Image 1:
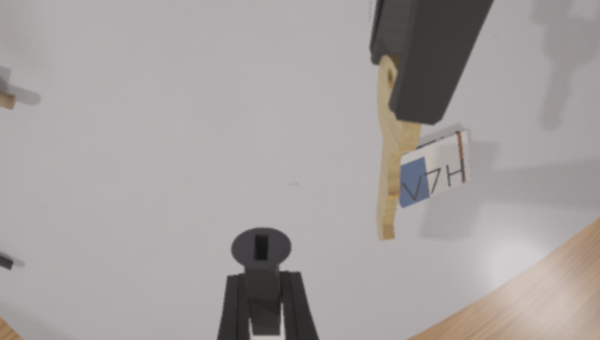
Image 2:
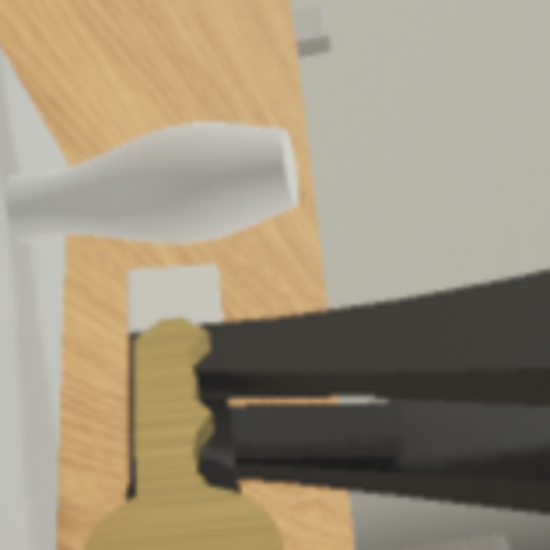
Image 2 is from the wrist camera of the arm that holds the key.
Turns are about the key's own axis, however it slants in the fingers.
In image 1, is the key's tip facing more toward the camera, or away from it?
Away
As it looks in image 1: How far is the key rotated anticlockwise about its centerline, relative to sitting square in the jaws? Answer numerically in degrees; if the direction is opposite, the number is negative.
5
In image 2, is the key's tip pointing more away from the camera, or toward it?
Away
